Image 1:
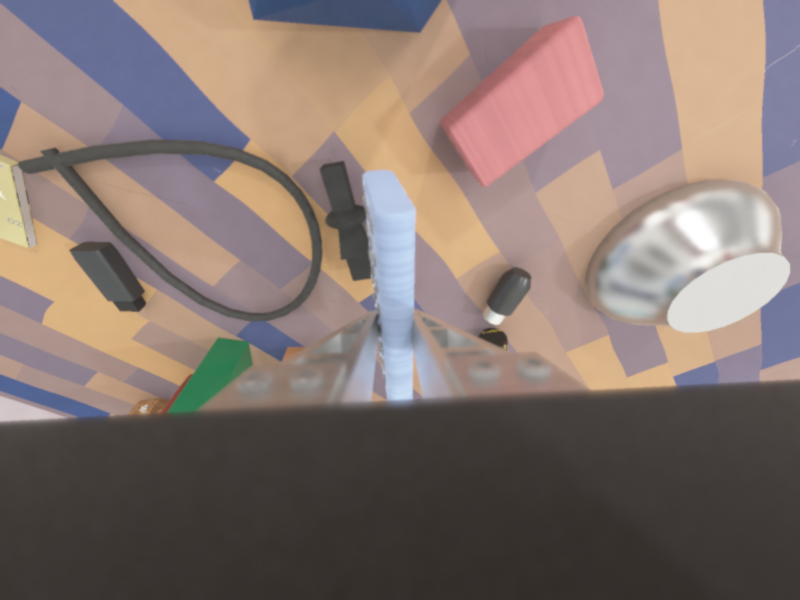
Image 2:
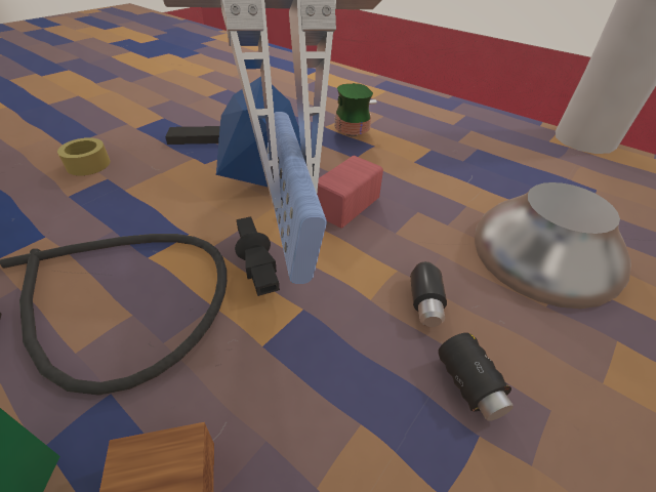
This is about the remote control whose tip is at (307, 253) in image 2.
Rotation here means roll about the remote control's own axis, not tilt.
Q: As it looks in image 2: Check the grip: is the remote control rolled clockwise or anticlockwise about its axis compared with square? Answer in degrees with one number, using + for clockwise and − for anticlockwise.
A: 8.0
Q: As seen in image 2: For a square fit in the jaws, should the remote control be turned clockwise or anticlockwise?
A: anticlockwise
